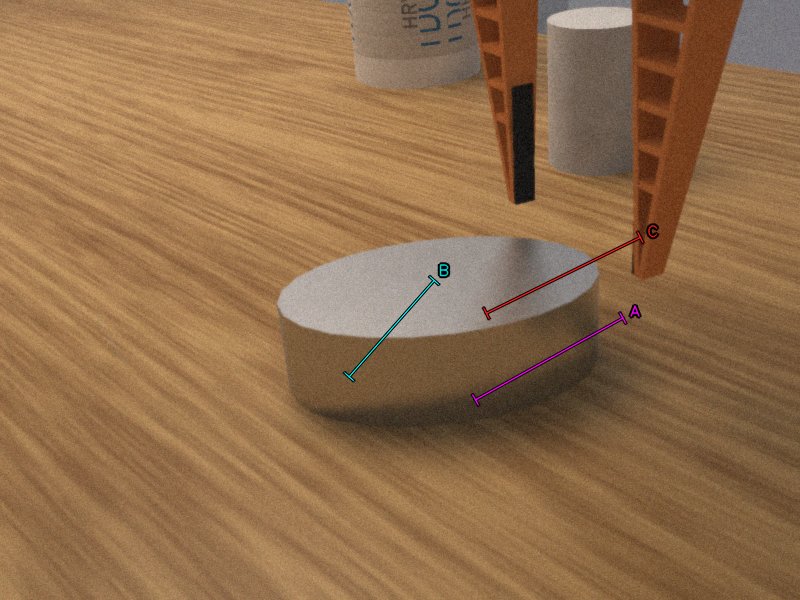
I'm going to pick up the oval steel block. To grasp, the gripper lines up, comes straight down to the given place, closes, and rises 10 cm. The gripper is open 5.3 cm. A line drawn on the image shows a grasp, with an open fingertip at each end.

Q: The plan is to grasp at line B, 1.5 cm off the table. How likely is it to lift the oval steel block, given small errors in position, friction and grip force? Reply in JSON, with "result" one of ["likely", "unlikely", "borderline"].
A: {"result": "unlikely"}
